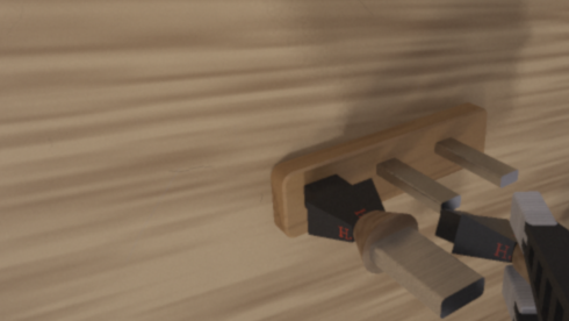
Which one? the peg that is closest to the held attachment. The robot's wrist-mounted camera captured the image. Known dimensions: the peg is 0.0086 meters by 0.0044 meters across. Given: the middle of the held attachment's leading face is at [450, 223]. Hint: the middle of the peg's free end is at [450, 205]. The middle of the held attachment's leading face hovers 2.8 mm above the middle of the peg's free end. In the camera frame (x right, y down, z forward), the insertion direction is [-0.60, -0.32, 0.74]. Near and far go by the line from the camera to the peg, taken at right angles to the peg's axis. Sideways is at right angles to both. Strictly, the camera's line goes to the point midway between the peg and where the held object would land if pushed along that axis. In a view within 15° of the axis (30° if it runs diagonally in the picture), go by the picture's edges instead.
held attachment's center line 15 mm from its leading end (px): [491, 239]
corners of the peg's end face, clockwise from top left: [440, 203], [461, 194], [460, 206], [440, 216]
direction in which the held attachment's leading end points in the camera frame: [-0.67, -0.19, 0.72]
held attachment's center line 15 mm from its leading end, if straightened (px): [487, 247]
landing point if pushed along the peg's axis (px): [443, 218]

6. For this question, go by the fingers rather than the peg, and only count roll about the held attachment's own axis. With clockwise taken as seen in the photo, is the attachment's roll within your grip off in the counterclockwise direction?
No

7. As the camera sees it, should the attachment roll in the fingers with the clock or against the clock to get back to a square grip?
against the clock

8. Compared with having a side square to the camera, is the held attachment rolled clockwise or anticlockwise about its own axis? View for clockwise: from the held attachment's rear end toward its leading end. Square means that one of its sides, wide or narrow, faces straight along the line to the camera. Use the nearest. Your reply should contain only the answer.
anticlockwise

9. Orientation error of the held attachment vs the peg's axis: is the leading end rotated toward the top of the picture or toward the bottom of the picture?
down

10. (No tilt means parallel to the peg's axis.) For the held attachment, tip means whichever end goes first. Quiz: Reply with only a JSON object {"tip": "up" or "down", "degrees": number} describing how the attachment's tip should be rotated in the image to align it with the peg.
{"tip": "up", "degrees": 8.9}

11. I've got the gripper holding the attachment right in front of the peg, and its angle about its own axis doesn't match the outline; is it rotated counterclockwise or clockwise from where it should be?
It's rotated 26.6° clockwise from where it should be.

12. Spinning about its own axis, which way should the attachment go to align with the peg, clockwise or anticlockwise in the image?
It should go anticlockwise.

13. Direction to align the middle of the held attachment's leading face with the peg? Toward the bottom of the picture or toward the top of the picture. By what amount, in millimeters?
up, 5 mm

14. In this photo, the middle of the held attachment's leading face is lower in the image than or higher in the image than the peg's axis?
lower
